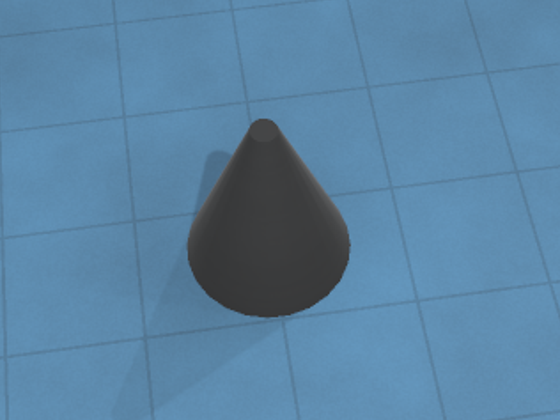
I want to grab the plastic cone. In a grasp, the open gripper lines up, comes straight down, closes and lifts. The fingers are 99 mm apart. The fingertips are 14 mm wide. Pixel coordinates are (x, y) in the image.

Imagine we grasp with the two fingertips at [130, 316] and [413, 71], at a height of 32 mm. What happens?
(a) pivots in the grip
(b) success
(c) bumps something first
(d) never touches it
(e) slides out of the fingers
b
